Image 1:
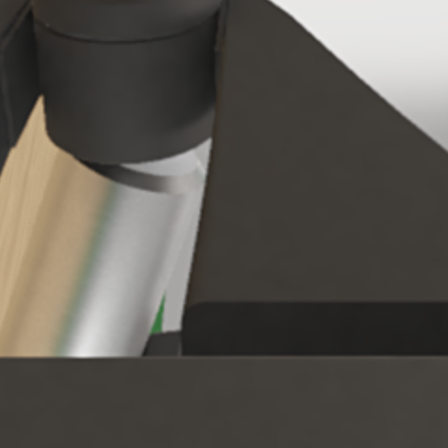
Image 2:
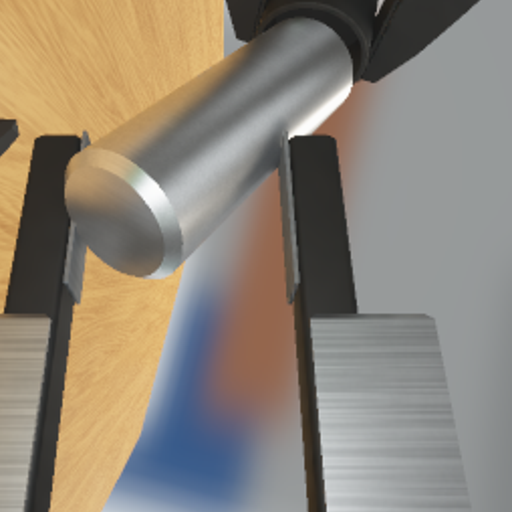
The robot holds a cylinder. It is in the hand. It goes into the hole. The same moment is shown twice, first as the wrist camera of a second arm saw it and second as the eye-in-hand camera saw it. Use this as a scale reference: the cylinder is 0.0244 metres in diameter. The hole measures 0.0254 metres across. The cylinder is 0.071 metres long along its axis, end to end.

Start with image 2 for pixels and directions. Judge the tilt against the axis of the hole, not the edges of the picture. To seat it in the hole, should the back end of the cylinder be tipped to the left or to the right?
right
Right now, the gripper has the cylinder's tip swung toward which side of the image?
Right
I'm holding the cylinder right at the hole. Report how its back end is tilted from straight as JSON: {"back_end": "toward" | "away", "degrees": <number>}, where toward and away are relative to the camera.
{"back_end": "toward", "degrees": 11}
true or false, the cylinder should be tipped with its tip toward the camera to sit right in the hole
true
